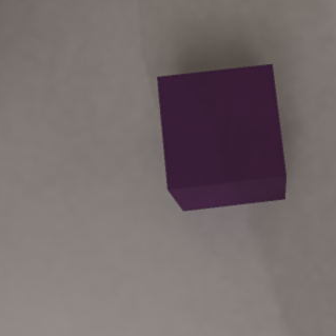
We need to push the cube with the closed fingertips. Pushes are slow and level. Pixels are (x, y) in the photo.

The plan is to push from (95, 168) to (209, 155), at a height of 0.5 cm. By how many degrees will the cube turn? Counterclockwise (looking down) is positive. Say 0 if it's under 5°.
0
